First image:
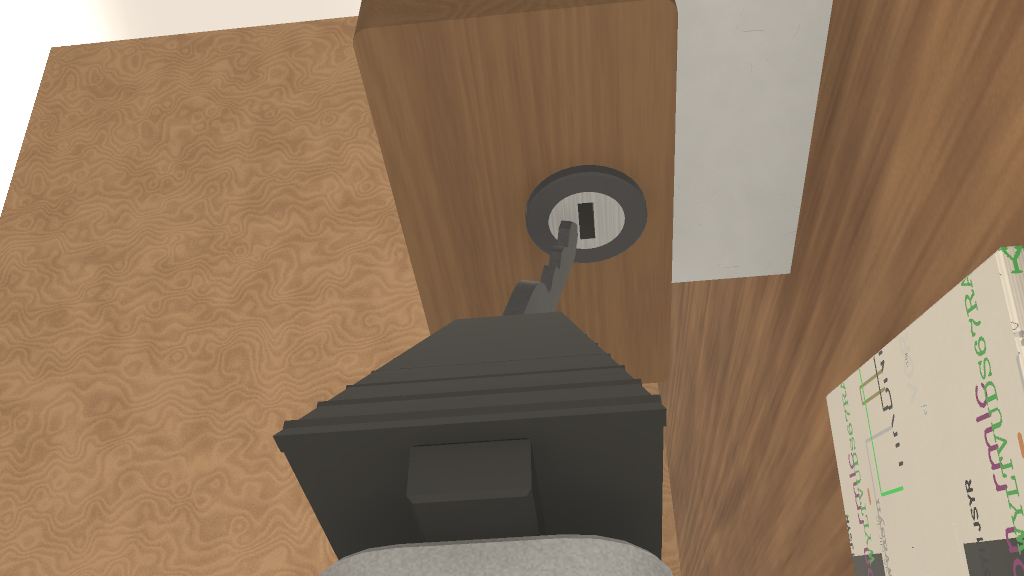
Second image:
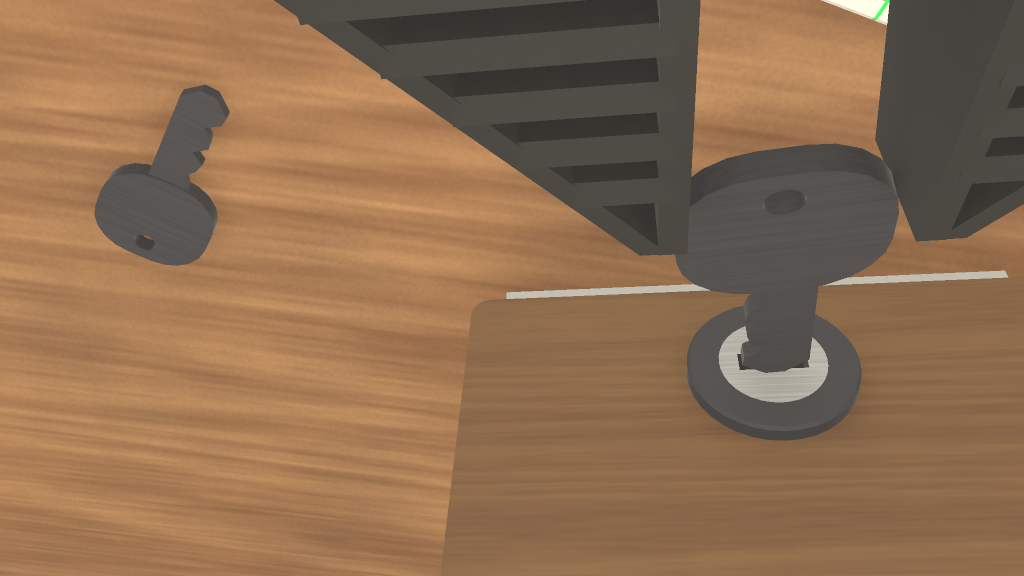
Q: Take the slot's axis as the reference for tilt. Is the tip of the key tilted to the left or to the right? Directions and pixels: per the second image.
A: The tip is tilted to the right.
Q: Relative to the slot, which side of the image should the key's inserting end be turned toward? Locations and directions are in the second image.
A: Left
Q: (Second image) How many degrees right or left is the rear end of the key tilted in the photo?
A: 2° left.
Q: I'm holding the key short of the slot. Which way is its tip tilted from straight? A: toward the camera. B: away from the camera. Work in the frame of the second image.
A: B
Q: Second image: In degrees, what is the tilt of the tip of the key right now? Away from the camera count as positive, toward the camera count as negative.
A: +17°
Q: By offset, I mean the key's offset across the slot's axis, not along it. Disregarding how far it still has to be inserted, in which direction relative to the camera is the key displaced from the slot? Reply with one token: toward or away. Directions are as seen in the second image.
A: toward
